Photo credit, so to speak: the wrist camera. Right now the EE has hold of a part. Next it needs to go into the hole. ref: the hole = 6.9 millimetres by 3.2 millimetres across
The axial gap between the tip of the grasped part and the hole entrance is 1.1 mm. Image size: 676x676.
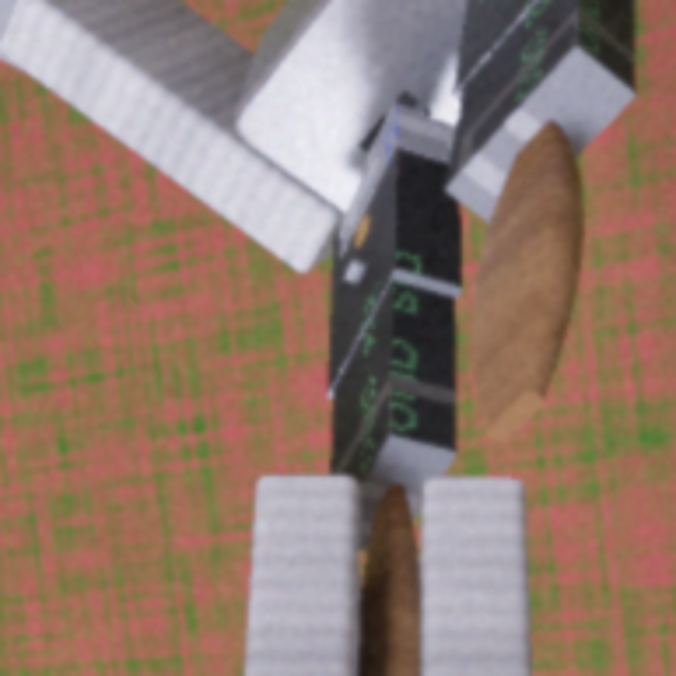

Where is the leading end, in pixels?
(395, 133)
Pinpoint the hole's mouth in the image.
(395, 128)
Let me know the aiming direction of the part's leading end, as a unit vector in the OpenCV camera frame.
[0.01, -0.83, 0.55]
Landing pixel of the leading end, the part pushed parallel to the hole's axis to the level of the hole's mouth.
(396, 127)
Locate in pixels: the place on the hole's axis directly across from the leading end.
(394, 135)
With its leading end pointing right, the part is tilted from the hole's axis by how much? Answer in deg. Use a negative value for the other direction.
-7
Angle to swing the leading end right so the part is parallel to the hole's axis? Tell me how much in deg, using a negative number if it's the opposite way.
+7
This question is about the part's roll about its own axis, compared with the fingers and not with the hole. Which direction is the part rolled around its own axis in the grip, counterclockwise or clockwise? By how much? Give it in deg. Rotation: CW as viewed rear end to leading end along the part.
21 degrees clockwise
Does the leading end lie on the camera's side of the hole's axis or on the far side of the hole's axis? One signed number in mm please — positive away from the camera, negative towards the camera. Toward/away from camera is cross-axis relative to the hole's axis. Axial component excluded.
0
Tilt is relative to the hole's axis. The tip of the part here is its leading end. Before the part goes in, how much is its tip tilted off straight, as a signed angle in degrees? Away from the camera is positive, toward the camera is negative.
-13°
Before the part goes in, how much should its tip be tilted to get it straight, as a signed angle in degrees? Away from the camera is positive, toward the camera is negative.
+13°
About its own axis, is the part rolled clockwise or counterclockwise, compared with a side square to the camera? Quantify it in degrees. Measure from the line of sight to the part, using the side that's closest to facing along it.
21 degrees clockwise
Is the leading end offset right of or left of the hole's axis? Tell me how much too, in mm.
0 mm
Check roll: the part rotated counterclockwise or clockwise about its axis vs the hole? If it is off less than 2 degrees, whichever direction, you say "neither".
counterclockwise
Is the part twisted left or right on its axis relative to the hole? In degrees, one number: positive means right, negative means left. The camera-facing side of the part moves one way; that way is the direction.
-16
